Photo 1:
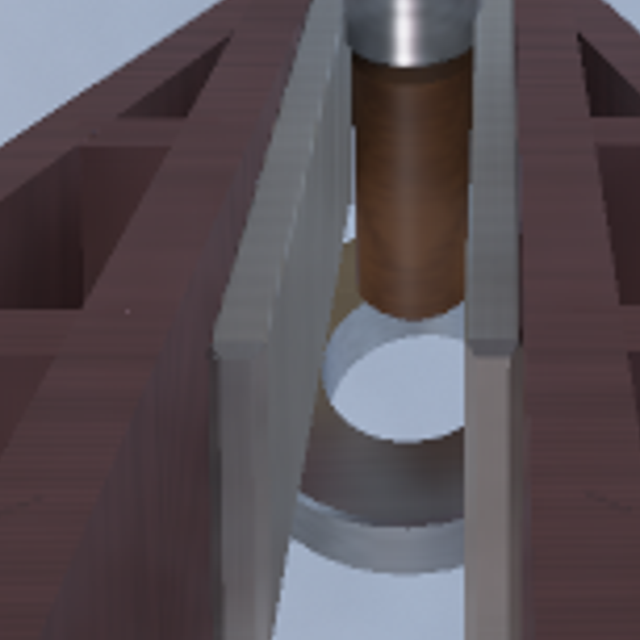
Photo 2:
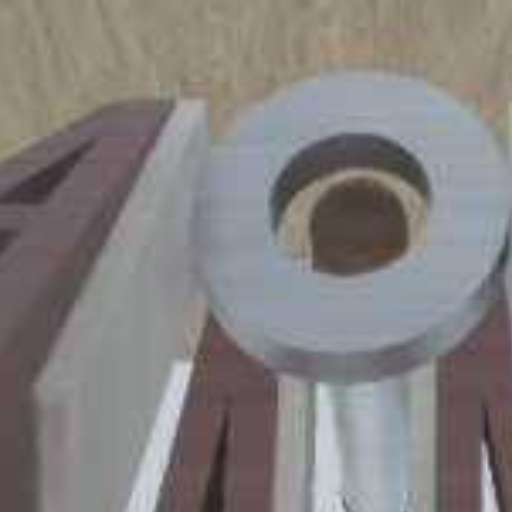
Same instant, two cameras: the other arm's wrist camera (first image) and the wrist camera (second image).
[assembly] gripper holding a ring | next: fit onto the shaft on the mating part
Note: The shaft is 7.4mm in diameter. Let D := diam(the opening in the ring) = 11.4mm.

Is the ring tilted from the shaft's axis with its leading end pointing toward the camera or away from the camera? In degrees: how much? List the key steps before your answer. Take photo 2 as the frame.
Leading end at (355,237)
10 mm back along its center line: (344,156)
If it were straight, that would be at (350,181)
The difference has a component of 27.4 px away from the camera
At about 14.21 px/mm, that's 27.4 / 14.21 = 1.9 mm
Its tail end leans asin(1.9 / 10) = 11° that way, so its leading end points toward the camera
Answer: toward, 11°

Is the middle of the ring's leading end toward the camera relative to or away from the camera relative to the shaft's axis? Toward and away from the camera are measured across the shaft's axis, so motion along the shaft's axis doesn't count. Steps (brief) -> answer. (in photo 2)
Photo 2: leading end at (355,237), shaft at (357,219)
Photo 1: leading end at (415,360), shaft at (416,293)
Let g be the gap along the axis, d the offset away from photo 2's camera, and s the offset to the right in photo 2
s ≈ -0.3 mm
In photo 2 it looks -1.2 mm out along the axis: 0.36 g + 0.93 d = -1.2
In photo 1 it looks 3.9 mm out along the axis: 0.79 g - 0.61 d - 0.1 s = 3.9
Solving: g = 3.0 mm, d = -2.5 mm
Answer: toward

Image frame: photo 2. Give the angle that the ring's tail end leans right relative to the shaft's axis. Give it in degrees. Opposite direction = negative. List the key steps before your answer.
Leading end at (355,237)
10 mm back along its center line: (344,156)
If it were straight, that would be at (350,181)
The difference has a component of 4.4 px left
At about 15.01 px/mm, that's 4.4 / 15.01 = 0.3 mm
Its tail end leans asin(0.3 / 10) = 2° that way, so its leading end points right
Answer: -2
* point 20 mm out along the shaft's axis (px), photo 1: (420,549)
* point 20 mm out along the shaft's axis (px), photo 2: (348,101)
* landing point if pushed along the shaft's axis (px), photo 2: (356,252)
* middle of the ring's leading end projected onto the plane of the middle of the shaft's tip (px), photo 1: (414,320)
